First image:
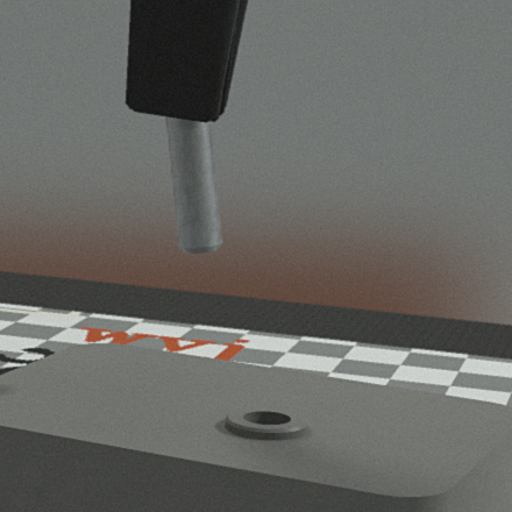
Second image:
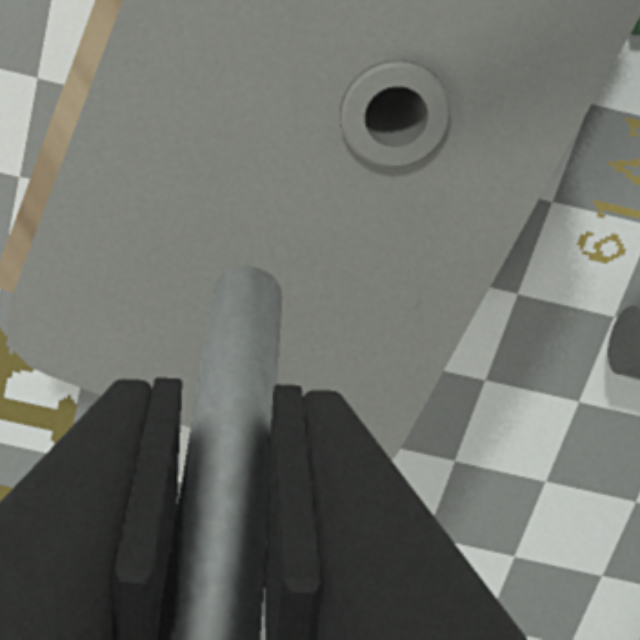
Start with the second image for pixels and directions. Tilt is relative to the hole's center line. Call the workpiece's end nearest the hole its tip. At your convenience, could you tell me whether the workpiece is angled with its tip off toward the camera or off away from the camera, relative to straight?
Toward
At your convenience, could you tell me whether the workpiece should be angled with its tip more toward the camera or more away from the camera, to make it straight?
Away
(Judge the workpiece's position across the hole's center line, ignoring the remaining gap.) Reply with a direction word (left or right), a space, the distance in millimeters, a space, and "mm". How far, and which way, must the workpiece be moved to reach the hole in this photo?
right 18 mm
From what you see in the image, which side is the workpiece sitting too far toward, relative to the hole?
The left
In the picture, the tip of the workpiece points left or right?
right
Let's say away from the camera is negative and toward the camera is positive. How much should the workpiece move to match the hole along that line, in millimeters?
+8 mm
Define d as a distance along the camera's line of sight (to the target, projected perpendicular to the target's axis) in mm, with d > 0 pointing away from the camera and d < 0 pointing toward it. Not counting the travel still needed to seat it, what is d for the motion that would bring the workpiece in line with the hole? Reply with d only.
-8
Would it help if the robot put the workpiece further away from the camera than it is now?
No
